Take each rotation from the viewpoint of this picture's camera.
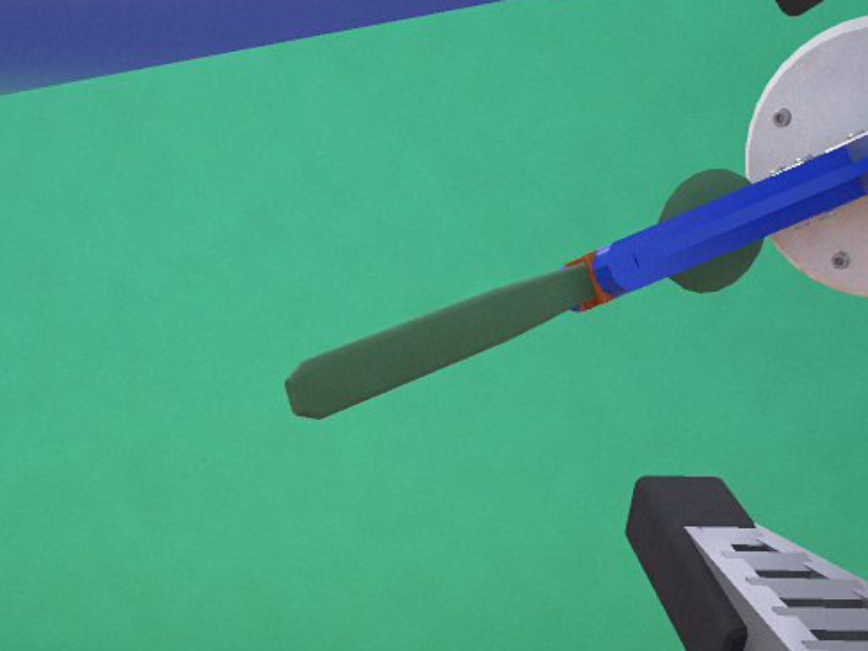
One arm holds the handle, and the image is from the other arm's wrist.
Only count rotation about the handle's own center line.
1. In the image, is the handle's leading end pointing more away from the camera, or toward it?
Toward

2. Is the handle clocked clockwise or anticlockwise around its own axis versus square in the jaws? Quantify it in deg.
13° clockwise

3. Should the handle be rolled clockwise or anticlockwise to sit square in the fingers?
Anticlockwise
